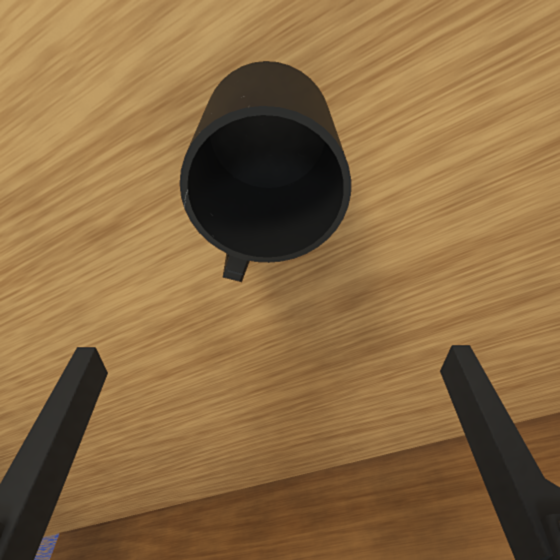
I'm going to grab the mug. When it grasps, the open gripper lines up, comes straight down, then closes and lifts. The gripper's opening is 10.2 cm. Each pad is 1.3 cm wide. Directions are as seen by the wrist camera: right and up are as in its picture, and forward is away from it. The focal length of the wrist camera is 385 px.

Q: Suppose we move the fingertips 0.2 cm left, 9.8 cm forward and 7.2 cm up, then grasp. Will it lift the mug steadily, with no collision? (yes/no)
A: yes

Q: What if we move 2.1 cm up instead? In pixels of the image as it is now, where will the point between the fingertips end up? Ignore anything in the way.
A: (274, 289)

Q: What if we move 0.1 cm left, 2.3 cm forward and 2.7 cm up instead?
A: (273, 270)
